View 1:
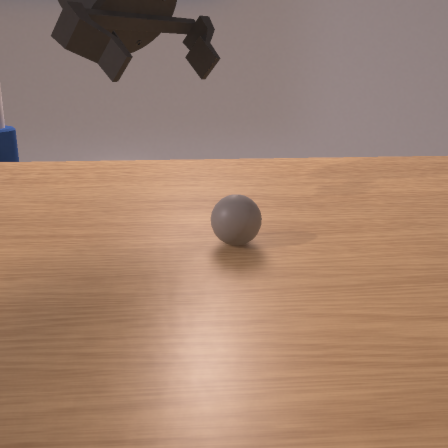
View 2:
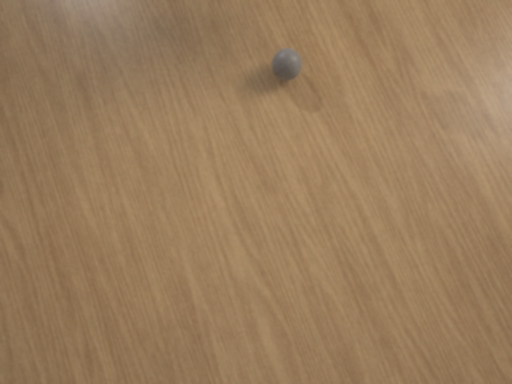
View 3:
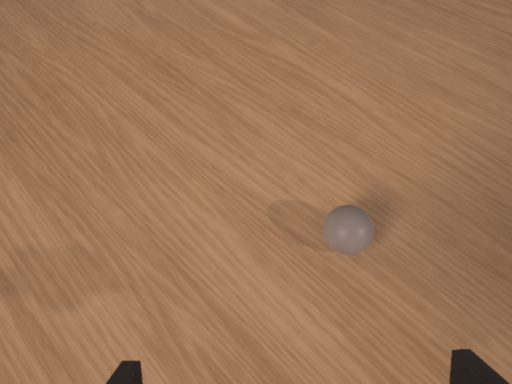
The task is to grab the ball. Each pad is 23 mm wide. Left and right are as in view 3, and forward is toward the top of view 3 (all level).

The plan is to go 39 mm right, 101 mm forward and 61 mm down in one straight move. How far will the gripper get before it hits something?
All the way
